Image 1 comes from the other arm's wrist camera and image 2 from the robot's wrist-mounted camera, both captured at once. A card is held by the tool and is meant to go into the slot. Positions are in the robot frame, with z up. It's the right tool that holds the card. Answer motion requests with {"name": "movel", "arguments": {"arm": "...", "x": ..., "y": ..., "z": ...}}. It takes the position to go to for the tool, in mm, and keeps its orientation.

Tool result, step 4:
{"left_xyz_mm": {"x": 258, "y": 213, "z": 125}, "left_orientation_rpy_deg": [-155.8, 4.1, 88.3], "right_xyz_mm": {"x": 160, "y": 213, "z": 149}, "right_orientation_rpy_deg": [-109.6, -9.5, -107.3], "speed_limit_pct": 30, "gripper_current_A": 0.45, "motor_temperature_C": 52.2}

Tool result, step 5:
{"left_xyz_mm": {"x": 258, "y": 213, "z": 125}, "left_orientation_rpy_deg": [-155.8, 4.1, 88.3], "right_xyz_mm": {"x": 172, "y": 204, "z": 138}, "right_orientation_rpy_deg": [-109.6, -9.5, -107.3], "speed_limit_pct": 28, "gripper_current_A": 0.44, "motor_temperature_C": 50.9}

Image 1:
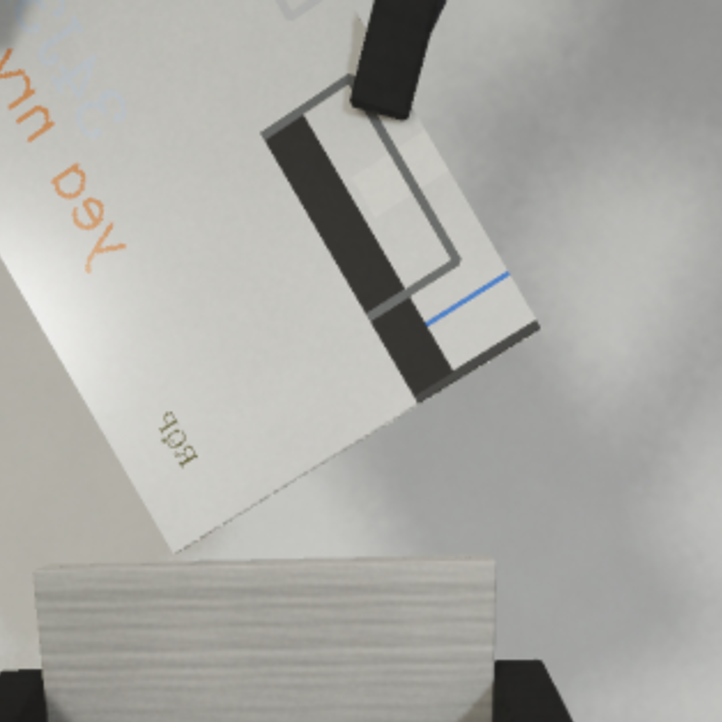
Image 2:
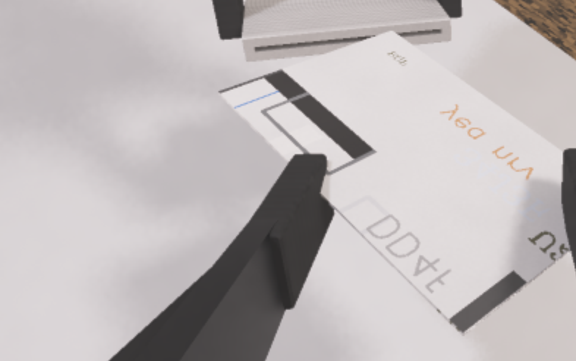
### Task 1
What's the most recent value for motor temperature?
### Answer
50.9 C
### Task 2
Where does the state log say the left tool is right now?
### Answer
{"x": 258, "y": 213, "z": 125}
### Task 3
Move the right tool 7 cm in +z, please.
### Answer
{"name": "movel", "arguments": {"arm": "right", "x": 172, "y": 204, "z": 208}}
